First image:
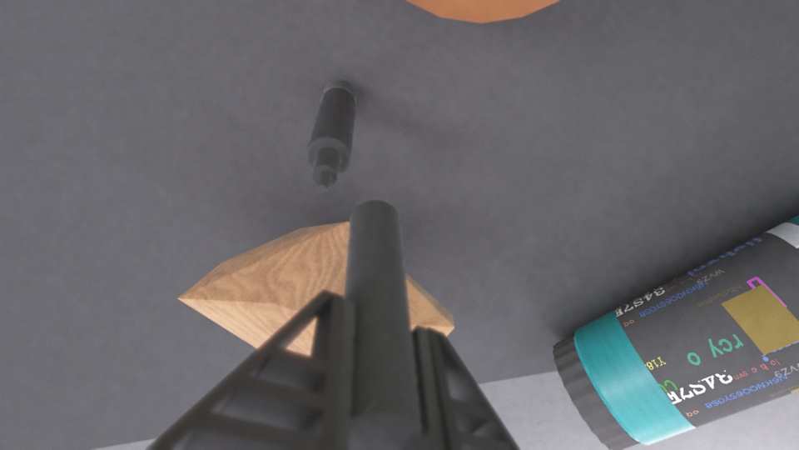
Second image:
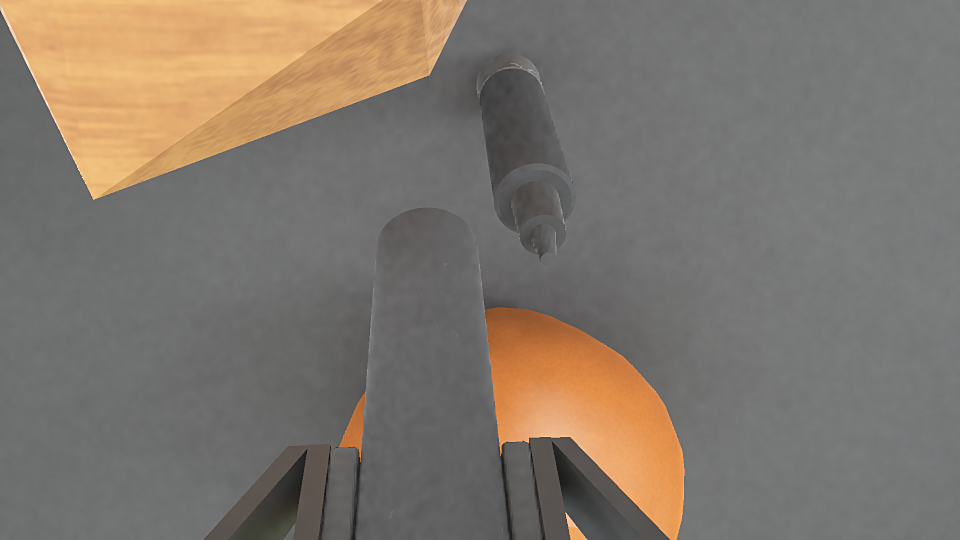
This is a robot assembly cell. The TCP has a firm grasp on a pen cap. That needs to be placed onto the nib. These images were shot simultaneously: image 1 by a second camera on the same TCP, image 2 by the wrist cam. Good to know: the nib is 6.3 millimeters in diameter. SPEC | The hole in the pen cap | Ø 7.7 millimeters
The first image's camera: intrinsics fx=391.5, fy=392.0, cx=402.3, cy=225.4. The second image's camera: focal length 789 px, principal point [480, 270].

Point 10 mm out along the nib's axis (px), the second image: [560, 311]
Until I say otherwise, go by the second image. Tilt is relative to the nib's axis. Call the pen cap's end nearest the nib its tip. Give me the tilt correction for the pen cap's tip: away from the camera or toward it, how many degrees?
Away from the camera, 2°
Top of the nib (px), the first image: [322, 188]
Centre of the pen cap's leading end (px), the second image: [427, 249]
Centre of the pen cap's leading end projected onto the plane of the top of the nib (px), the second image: [427, 247]
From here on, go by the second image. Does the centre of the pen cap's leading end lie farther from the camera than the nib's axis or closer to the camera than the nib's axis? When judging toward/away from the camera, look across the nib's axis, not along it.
Closer
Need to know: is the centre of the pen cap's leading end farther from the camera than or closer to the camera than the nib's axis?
Closer
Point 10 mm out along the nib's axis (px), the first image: [316, 216]
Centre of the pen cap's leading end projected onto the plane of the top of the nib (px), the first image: [375, 219]
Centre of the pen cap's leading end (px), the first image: [375, 220]
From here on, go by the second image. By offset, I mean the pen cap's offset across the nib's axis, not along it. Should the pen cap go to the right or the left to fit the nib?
It should go to the right.
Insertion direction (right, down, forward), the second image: [-0.05, -0.56, 0.83]
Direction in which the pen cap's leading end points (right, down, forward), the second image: [-0.06, -0.59, 0.81]
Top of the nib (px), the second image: [548, 259]
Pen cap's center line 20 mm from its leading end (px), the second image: [429, 372]
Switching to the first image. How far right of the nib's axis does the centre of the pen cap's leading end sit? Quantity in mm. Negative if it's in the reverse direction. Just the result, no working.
12
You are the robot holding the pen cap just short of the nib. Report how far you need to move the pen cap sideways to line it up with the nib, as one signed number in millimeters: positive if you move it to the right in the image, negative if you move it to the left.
-12 mm
